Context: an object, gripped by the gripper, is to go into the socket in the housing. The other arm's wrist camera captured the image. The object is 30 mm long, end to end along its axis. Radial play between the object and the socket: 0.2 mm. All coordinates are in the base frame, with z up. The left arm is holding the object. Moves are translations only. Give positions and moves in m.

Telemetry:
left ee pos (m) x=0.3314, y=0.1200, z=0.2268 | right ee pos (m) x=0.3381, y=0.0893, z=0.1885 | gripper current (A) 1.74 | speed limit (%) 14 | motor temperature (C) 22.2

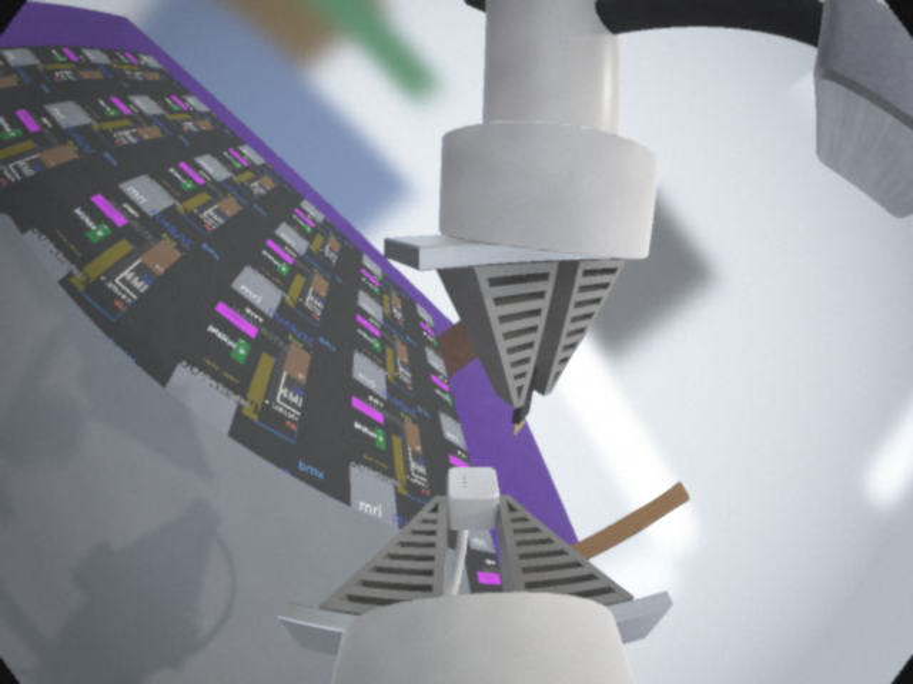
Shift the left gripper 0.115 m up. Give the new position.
x=0.3314, y=0.1200, z=0.3418
